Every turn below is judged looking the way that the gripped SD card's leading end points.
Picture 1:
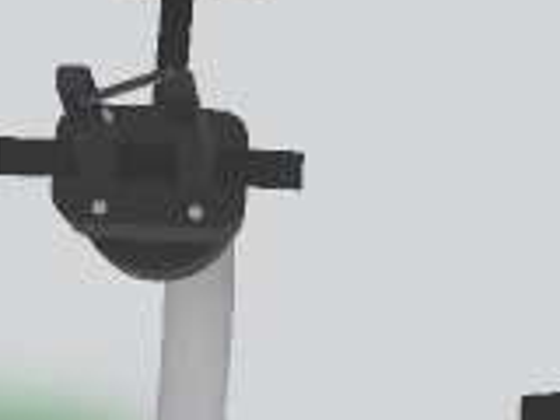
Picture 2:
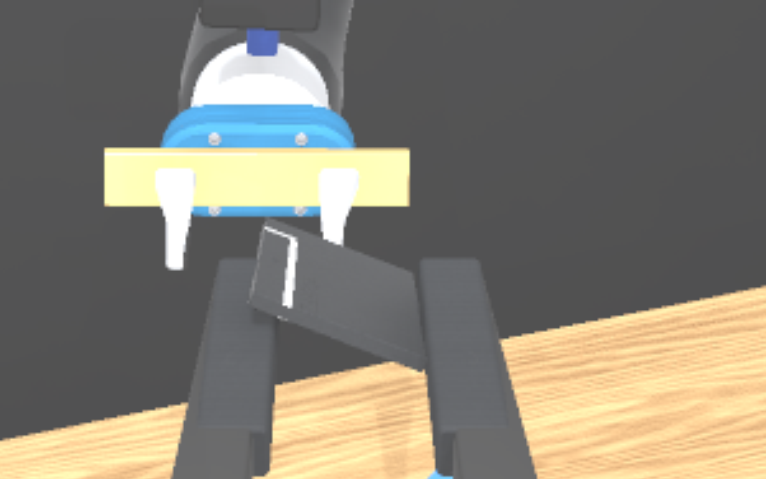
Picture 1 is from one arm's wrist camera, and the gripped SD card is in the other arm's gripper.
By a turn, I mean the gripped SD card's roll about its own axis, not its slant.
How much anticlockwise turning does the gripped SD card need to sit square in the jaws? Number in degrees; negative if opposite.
+21

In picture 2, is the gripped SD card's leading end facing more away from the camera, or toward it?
away

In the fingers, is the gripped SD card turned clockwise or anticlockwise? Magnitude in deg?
21 degrees clockwise
